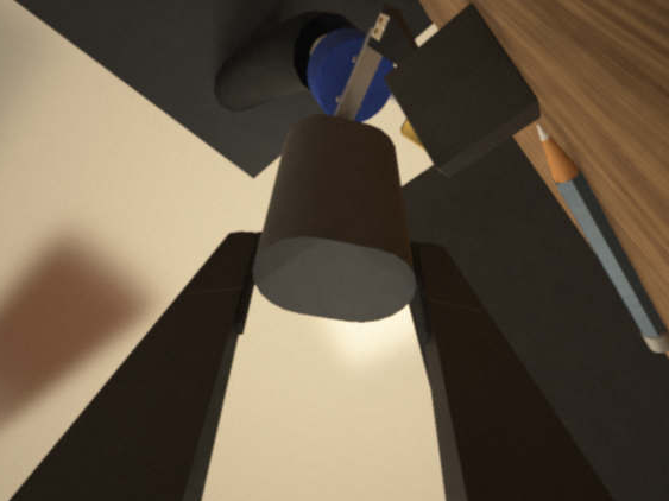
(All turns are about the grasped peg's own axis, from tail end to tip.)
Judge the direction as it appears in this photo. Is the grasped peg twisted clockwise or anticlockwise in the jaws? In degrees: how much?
10° clockwise
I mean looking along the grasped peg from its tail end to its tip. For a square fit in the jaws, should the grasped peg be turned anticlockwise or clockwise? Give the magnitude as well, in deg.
10° anticlockwise
